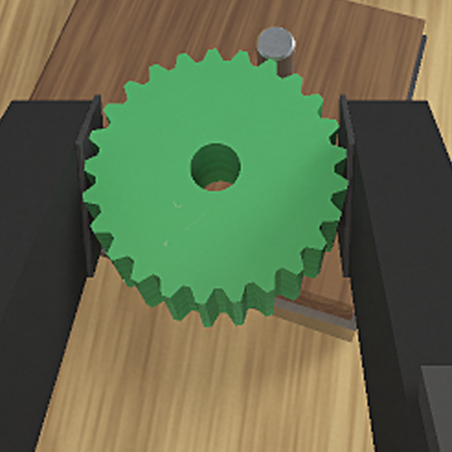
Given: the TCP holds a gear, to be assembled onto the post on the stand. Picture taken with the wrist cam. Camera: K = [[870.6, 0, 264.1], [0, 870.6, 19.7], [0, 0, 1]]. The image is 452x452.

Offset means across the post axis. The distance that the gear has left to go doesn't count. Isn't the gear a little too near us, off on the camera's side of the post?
Yes
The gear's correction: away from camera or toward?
Away from the camera.
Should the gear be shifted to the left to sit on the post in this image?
No
